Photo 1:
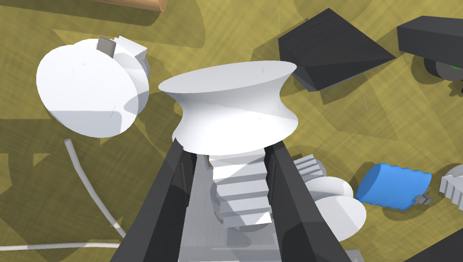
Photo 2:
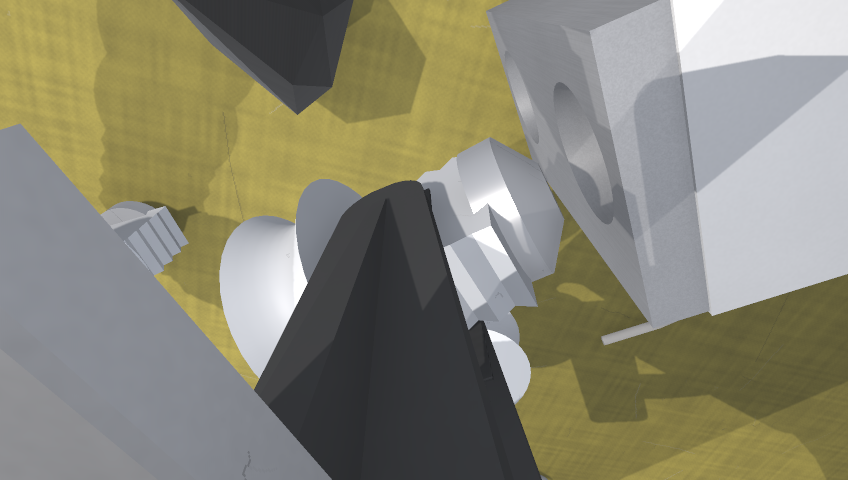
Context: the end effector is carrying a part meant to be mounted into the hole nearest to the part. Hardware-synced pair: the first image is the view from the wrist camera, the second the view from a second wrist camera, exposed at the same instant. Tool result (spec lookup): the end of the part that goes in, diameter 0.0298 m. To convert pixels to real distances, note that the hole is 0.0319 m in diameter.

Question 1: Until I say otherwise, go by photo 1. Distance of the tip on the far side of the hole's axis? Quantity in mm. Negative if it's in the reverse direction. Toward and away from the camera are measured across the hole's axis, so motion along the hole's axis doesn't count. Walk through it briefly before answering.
Photo 1: tip at (246, 209), hole at (244, 206)
Photo 2: tip at (551, 191), hole at (581, 155)
Let g be the gap along the axis, d the offset away from photo 1's camera, and s the offset to the right in photo 1
s ≈ 1.1 mm
In photo 1 it looks -1.1 mm out along the axis: 0.7 g + 0.72 d = -1.1
In photo 2 it looks 7.4 mm out along the axis: 0.98 g + 0.18 d - 0.1 s = 7.4
Solving: g = 9.7 mm, d = -10.9 mm
So: -10.9
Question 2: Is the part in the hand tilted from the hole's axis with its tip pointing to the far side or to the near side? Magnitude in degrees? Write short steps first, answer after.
Tip at (246, 209)
50 mm back along its center line: (231, 107)
If it were straight, that would be at (249, 109)
The difference has a component of 4.1 px to the far side
At about 1.06 px/mm, that's 4.1 / 1.06 = 3.9 mm
Its back end leans asin(3.9 / 50) = 4° that way, so its tip points to the near side
So: 4° to the near side
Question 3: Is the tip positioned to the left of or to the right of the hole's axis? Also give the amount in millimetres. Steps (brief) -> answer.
Tip at (246, 209), hole at (244, 206)
Gap along the axis ≈ 9.7 mm
Pushed straight in, it lands at (246, 223)
Its miss has a component of 2.2 px right
Scale that way ≈ 1.99 px/mm
Offset = 2.2 / 1.99 = 1.1 mm
So: 1.1 mm right
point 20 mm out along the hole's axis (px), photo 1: (245, 176)
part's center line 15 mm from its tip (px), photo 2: (482, 223)
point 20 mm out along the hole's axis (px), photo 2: (492, 189)
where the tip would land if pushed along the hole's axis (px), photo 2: (600, 172)
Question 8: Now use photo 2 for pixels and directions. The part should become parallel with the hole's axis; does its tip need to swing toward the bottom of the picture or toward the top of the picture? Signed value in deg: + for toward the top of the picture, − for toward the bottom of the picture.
-5
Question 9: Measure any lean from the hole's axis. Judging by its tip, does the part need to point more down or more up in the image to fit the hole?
down
